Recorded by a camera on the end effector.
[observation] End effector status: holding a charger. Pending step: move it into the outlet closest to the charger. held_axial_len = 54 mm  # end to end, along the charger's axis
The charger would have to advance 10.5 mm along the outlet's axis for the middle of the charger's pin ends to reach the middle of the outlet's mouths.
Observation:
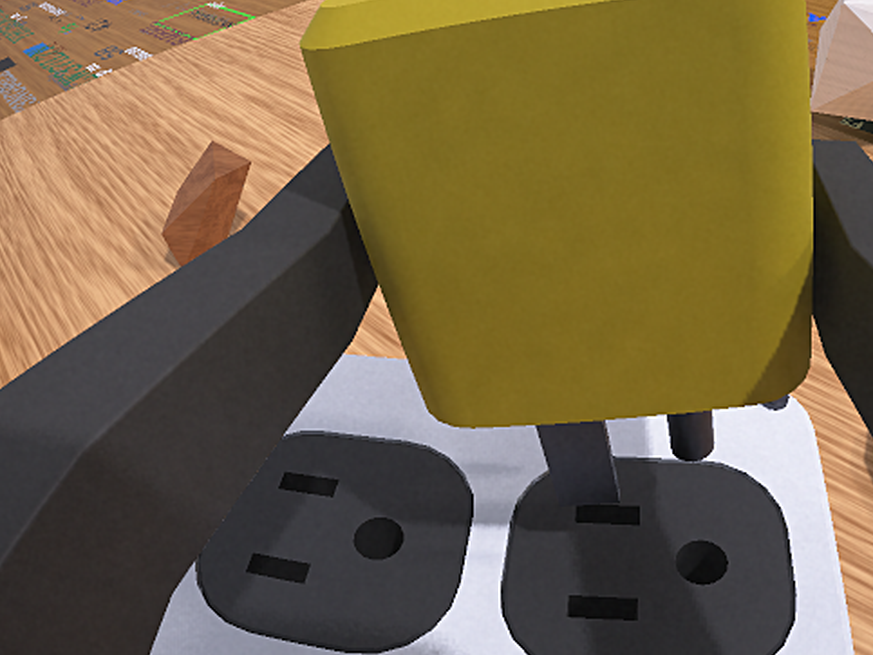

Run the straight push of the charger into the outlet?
Not yet. Tilt the charger's top 10.5° right and 2.1° closer to the camera, pivoting on its leading end. Shift the charger 2.8 mm right and 7.5 mm closer to the camera. Then slide it straight in.
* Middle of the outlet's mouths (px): (650, 561)
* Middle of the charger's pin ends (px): (639, 453)
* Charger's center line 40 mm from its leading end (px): (579, 112)
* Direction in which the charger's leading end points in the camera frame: [0.16, 0.86, 0.49]
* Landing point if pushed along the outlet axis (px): (633, 506)
